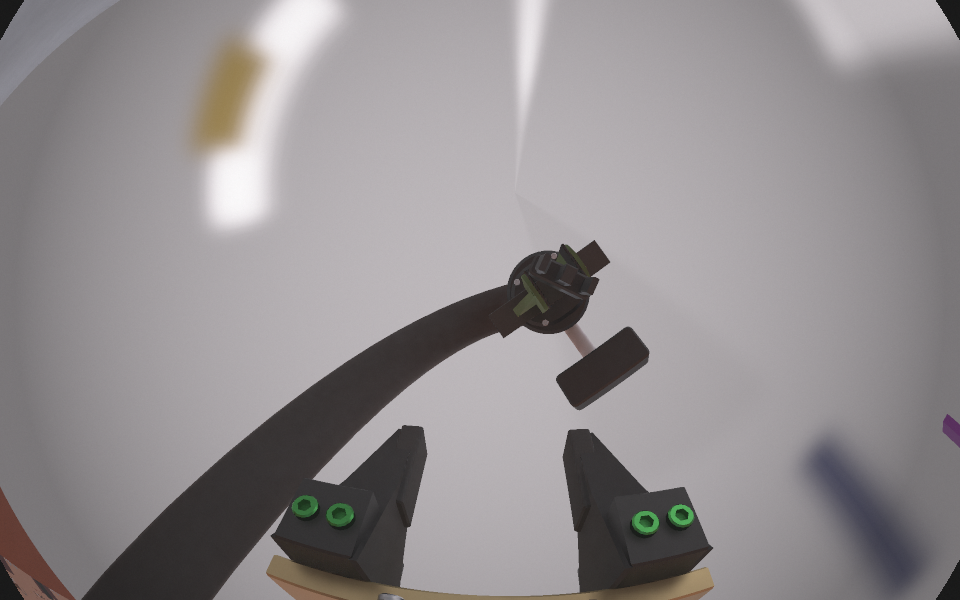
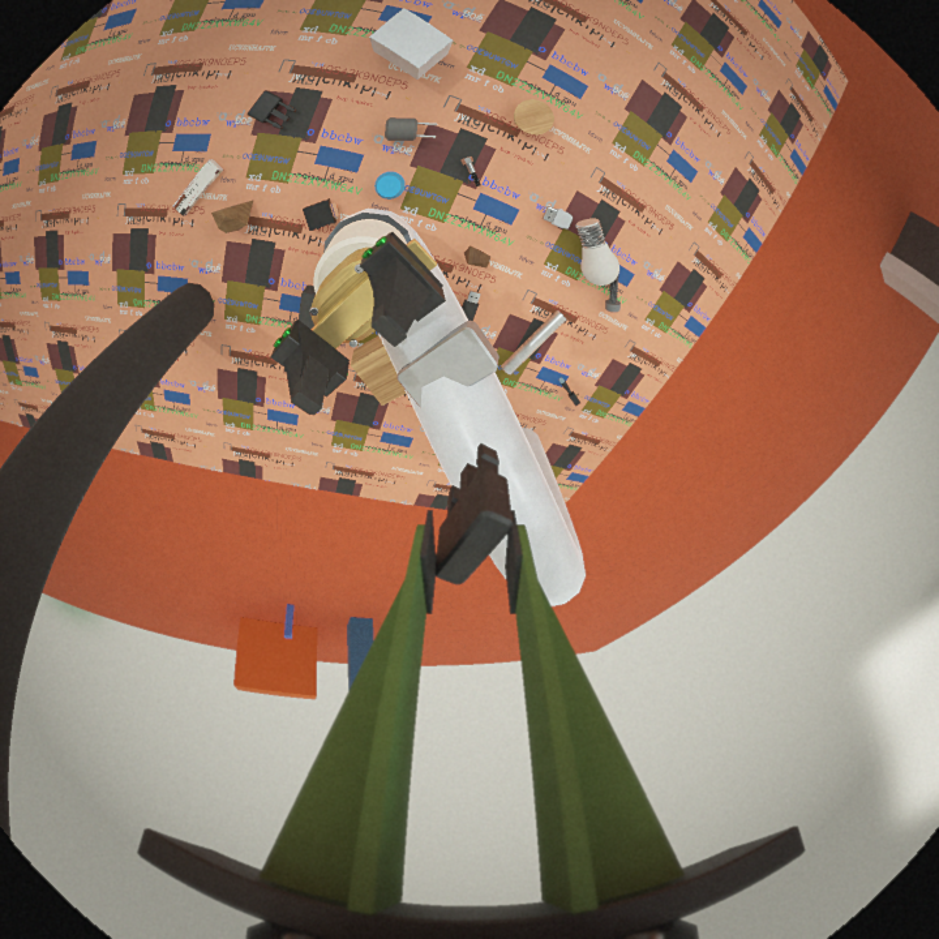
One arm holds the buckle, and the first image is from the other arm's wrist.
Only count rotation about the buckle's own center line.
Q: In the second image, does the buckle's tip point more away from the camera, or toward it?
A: Away

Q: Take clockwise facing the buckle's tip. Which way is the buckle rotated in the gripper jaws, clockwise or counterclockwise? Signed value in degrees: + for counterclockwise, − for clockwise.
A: 29.6

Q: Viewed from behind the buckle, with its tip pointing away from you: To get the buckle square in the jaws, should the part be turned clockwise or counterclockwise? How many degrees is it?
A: Counterclockwise, 29.6°
